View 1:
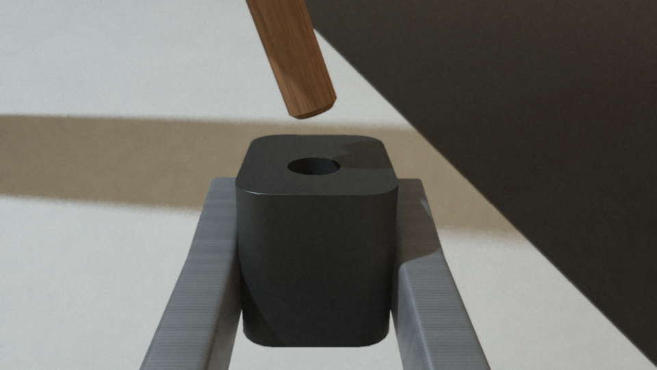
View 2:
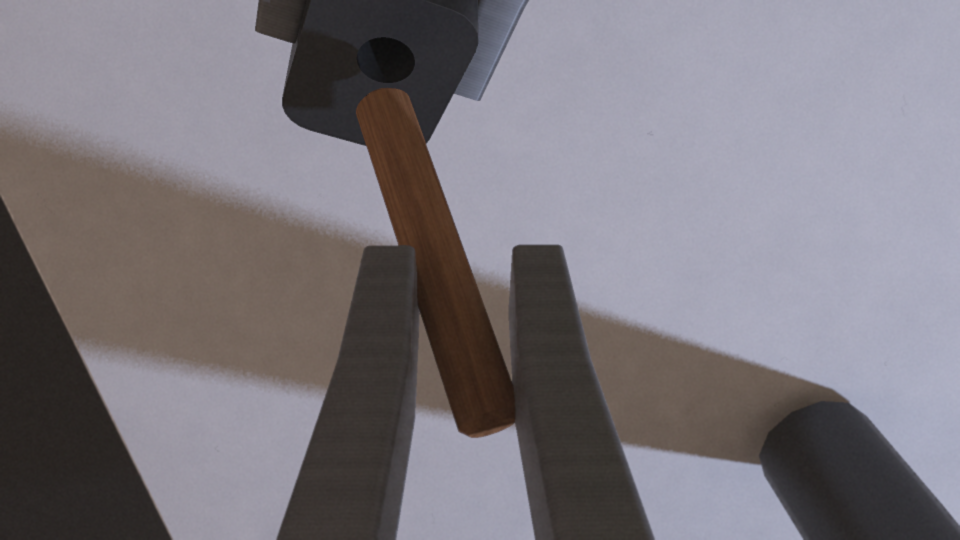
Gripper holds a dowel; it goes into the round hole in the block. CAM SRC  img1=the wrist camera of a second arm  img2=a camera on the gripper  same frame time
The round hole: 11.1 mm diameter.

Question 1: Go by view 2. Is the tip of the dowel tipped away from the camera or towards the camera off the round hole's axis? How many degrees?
7° towards
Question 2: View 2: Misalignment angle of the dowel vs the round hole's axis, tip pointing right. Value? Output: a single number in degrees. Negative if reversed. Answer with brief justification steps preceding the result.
Tip at (381, 101)
50 mm back along its center line: (465, 347)
If it were straight, that would be at (361, 339)
The difference has a component of 106.9 px right
At about 6.59 px/mm, that's 106.9 / 6.59 = 16.2 mm
Its tail end leans asin(16.2 / 50) = 19° that way, so its tip points left
Final answer: -19
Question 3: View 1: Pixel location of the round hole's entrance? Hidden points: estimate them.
(314, 166)
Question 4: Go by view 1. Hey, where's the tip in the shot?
(315, 112)
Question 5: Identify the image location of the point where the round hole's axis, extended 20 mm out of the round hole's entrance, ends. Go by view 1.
(314, 68)
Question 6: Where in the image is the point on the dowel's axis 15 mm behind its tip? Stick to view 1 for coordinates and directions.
(288, 39)
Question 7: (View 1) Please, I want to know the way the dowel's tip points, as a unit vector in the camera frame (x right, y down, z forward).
[0.33, 0.89, 0.32]
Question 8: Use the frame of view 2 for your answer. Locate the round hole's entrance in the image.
(385, 60)
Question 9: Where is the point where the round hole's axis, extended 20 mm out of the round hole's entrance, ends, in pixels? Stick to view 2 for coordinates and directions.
(379, 136)
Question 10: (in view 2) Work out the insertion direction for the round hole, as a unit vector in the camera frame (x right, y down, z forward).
[-0.01, -0.82, 0.57]
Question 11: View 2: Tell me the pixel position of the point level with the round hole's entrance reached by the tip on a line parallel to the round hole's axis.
(384, 60)
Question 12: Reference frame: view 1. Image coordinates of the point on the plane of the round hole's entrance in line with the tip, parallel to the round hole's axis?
(315, 165)
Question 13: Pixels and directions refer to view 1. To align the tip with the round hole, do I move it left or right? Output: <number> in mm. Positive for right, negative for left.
-0.2
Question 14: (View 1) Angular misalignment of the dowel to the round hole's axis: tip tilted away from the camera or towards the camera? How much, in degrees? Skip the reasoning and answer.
2° towards
